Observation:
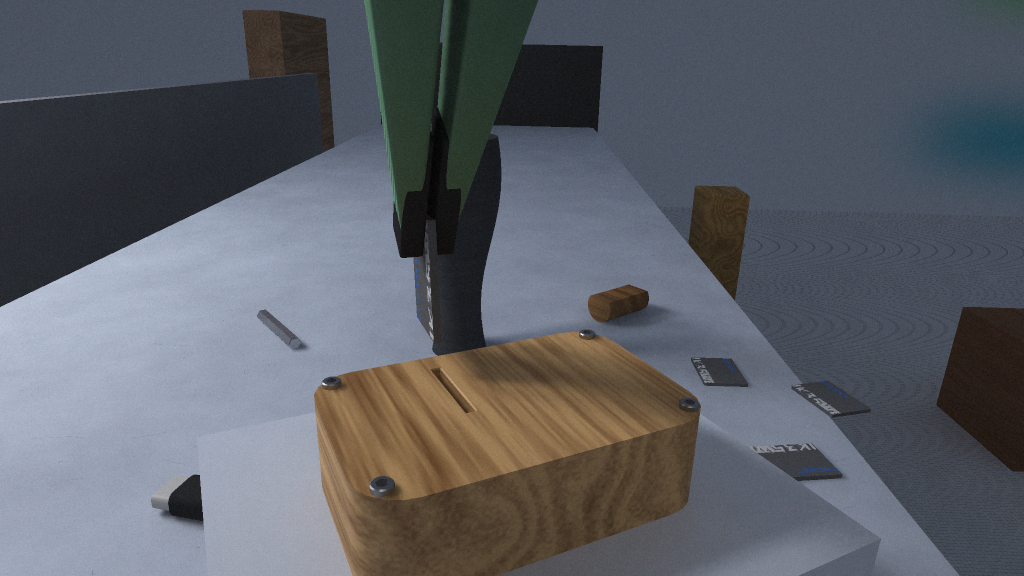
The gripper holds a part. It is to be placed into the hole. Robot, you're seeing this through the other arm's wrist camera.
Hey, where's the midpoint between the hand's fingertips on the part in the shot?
(422, 239)
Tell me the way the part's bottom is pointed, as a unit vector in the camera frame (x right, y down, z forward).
[0.02, 0.97, 0.26]
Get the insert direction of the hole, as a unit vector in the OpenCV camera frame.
[-0.02, 0.94, 0.34]
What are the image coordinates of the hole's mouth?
(452, 388)
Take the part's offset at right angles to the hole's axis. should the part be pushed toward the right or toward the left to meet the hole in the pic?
toward the right
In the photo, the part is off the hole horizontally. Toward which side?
The left side
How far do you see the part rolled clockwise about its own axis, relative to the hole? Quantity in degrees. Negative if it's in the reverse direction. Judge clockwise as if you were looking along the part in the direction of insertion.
8
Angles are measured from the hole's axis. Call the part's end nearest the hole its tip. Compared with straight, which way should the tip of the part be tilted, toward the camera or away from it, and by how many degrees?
Away from the camera, 5°
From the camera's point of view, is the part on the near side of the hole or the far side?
The far side.
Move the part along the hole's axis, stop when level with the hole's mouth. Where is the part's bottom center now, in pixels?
(429, 357)
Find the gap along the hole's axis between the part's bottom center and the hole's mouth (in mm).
8.5
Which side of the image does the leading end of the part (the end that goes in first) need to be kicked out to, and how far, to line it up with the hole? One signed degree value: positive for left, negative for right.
2°
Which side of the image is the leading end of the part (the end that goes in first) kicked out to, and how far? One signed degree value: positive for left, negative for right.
-2°
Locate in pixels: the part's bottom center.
(428, 329)
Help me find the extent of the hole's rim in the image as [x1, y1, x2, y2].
[431, 367, 475, 412]
